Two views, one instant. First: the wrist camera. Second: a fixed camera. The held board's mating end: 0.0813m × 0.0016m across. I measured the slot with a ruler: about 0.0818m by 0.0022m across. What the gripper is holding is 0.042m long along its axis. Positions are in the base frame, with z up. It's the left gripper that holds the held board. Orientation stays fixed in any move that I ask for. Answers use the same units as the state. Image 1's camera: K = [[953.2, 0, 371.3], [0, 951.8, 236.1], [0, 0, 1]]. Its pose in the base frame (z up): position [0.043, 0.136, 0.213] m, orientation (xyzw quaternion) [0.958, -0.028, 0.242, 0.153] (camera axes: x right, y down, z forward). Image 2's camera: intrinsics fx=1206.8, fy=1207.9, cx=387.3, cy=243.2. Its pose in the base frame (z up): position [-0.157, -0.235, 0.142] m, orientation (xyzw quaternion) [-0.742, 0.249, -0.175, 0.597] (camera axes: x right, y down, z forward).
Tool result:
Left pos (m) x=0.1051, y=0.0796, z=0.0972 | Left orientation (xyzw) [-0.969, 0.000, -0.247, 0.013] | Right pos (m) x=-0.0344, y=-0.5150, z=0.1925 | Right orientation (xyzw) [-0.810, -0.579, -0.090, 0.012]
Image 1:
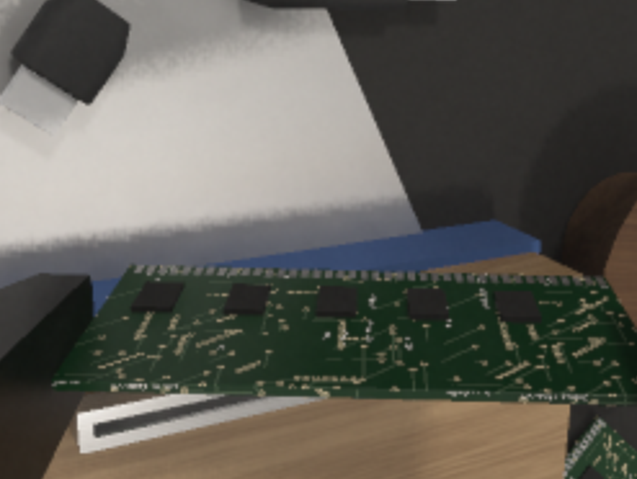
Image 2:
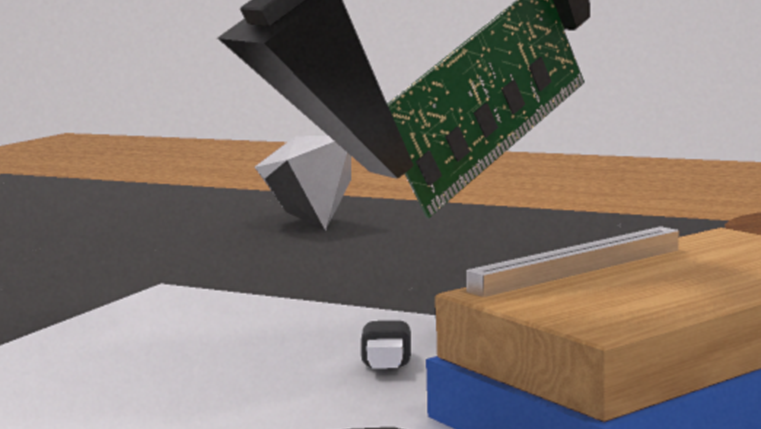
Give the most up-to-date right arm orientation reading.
[-0.810, -0.579, -0.090, 0.012]
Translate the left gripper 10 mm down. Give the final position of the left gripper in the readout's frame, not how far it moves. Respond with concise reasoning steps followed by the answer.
Now at x=0.1051, y=0.0796, z=0.0972
Move by x=0.0000, y=0.0000, z=-0.0100
x: 0.1051 + 0.0000 = 0.1051
y: 0.0796 + 0.0000 = 0.0796
z: 0.0972 - 0.0100 = 0.0872
So: x=0.1051, y=0.0796, z=0.0872
